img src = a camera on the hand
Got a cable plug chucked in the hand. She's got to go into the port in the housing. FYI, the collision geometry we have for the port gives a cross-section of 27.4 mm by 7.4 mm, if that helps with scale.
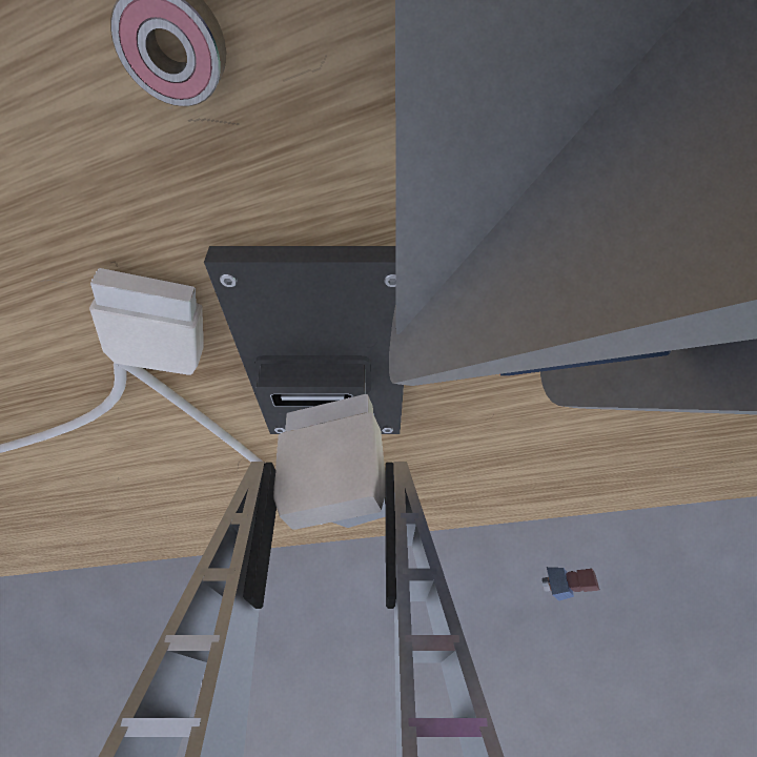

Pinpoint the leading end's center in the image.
[329, 409]
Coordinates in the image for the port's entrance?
[312, 400]
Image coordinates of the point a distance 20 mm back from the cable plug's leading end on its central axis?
[330, 463]
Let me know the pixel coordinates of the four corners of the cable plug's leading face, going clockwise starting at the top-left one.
[285, 412], [367, 393], [373, 406], [294, 425]
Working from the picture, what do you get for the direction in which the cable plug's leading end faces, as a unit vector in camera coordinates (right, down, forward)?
[-0.08, -0.73, 0.68]
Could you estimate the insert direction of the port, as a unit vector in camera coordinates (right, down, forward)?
[0.00, -0.80, 0.60]
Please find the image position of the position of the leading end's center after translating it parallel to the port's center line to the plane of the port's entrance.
[331, 386]
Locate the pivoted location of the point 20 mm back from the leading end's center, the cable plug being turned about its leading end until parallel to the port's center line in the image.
[325, 467]
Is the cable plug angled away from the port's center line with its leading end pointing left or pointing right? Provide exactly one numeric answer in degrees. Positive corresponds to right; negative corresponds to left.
-4
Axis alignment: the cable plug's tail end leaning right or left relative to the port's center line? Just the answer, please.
Right
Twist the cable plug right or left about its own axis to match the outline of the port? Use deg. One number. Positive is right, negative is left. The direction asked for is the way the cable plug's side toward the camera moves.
15
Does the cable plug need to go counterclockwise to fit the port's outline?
No
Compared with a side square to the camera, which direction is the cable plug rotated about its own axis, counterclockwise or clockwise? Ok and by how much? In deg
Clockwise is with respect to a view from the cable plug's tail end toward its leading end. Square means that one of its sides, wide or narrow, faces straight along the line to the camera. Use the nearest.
19° counterclockwise
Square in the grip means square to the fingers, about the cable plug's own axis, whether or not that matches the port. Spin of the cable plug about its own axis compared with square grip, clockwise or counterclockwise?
Counterclockwise
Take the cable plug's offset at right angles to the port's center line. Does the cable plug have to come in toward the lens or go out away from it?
out
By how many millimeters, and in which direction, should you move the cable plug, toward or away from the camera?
9.5 mm away from the camera
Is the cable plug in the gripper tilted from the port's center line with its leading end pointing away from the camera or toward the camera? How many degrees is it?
7° away
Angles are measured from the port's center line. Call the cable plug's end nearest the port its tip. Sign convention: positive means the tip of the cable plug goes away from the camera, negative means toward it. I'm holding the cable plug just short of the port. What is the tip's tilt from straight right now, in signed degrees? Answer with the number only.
7
